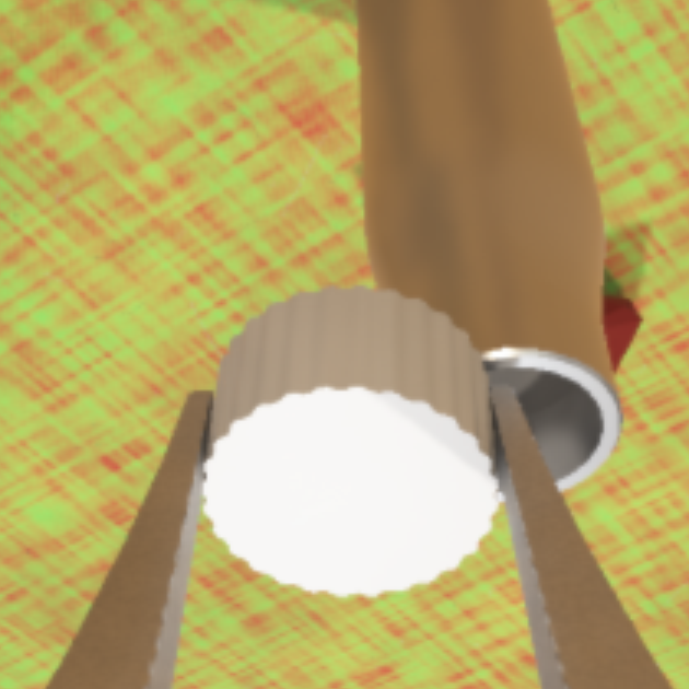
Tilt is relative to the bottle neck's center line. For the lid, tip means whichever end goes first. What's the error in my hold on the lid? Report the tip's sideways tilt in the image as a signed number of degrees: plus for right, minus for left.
1.9°
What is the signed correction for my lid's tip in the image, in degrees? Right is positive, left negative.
-1.9°
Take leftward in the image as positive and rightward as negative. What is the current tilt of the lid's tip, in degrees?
-1.9°
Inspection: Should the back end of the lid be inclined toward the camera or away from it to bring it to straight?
The back end should be inclined 2.9° away from the camera.
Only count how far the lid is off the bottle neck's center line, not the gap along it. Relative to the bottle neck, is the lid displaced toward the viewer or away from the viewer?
Toward the viewer
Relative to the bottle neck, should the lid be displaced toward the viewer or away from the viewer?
Away from the viewer
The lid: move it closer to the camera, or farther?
Farther
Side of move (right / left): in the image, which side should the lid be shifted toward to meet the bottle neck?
Right
